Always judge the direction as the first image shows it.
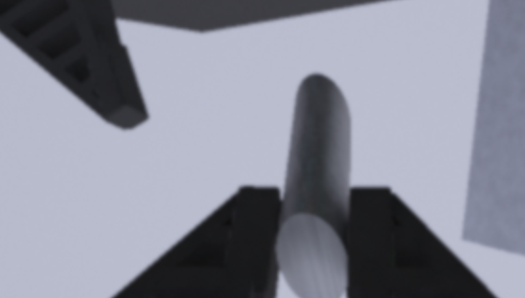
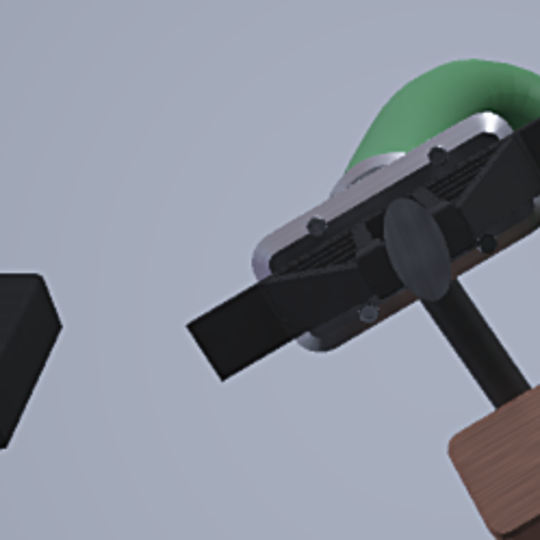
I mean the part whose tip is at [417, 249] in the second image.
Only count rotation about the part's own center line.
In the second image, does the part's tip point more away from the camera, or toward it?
toward

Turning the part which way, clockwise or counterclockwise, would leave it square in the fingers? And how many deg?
8° clockwise
